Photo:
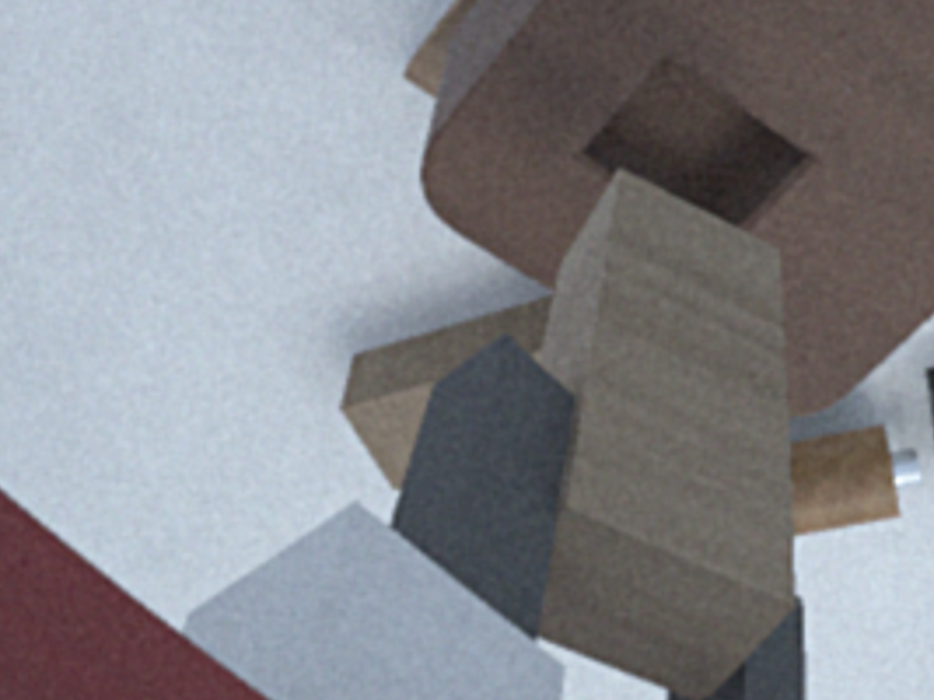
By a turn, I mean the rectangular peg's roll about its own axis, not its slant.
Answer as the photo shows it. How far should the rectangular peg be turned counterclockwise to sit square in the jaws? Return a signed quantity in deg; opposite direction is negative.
-20

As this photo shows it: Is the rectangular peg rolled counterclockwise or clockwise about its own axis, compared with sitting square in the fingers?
counterclockwise

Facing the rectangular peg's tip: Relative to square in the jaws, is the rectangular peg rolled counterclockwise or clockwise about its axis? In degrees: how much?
clockwise, 20 degrees

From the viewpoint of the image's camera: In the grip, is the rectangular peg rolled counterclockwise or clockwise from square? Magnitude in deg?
counterclockwise, 20 degrees
